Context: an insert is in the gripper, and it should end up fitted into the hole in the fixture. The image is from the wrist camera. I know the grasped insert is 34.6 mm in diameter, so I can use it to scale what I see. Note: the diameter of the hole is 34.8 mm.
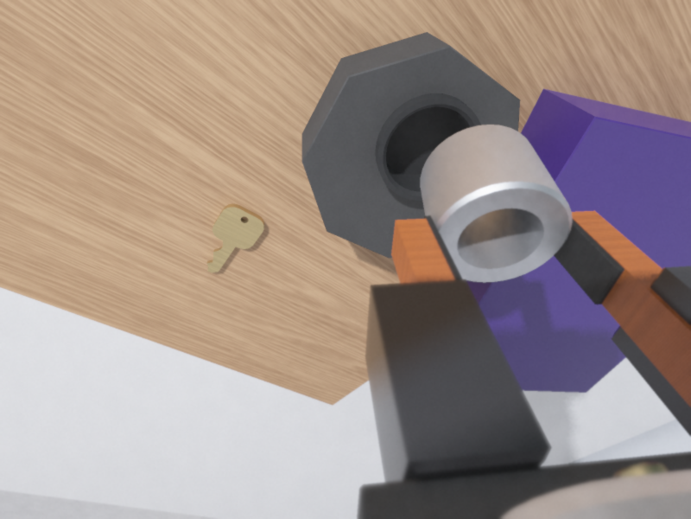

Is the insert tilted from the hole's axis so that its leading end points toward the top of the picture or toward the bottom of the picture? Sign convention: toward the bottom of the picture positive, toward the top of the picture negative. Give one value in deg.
-6.0

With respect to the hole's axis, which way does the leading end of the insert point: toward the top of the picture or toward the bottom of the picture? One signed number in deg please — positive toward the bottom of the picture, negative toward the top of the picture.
-6.0

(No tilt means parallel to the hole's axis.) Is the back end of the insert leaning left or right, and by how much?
Left, 7.8°

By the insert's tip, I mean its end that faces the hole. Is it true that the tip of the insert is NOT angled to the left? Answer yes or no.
yes

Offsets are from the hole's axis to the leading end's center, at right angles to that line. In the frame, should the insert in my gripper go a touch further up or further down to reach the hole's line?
down

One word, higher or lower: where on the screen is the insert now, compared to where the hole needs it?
higher

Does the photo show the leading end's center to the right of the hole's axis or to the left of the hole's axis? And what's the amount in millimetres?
Right, 5 mm

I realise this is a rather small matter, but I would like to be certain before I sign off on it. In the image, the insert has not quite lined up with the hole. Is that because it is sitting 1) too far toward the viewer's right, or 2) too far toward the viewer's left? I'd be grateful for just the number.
1
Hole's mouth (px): [430, 154]
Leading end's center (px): [475, 177]
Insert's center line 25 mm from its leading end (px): [495, 230]
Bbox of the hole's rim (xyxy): [386, 108, 474, 193]
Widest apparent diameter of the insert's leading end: 120 px
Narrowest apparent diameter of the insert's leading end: 89 px
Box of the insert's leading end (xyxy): [420, 124, 534, 220]
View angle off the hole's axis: 29.5 deg
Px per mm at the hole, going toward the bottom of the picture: 2.5
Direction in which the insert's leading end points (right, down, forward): [0.04, -0.72, 0.70]
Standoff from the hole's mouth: 32 mm
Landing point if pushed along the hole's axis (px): [444, 138]
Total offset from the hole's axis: 8 mm
